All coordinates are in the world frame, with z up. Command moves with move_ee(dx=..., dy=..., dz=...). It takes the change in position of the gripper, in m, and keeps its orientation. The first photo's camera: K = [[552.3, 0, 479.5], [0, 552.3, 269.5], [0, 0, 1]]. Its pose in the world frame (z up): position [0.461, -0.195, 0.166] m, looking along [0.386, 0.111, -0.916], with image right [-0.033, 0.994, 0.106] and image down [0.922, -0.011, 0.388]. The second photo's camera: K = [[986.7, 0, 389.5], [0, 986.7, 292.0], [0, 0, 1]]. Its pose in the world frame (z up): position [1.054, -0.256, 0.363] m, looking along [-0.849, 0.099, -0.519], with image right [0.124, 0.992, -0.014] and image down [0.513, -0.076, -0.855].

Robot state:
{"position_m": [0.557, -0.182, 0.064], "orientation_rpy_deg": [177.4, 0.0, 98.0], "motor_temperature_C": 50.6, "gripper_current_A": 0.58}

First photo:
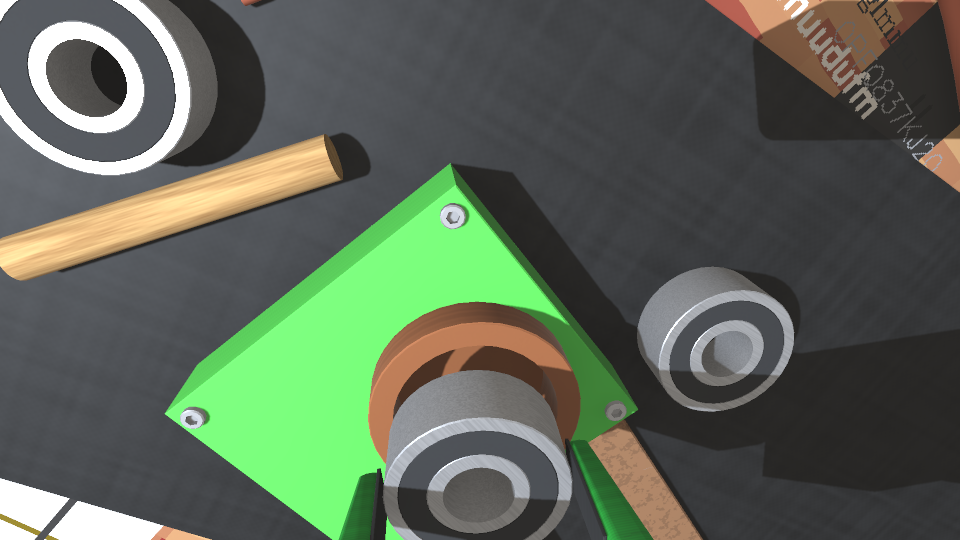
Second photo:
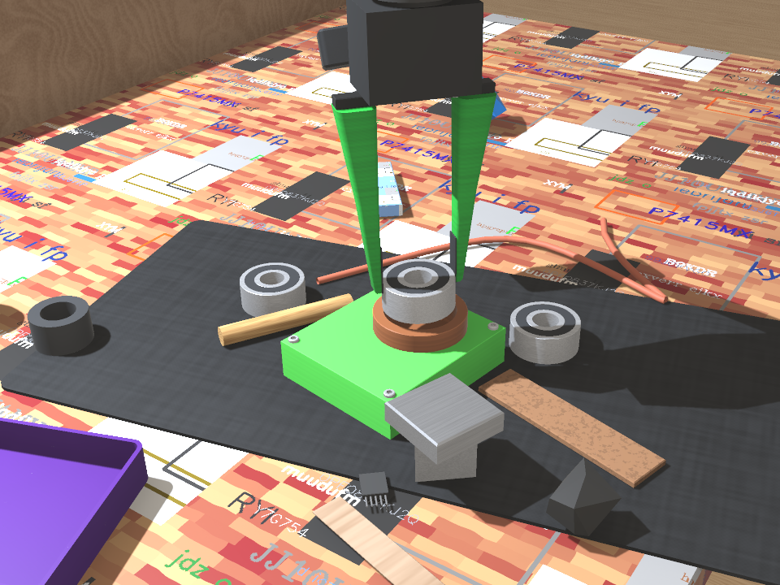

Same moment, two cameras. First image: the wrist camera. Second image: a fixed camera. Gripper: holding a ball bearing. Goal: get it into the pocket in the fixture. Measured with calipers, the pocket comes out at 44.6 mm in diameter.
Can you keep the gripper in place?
move_ee(dx=0.000, dy=0.000, dz=0.000)
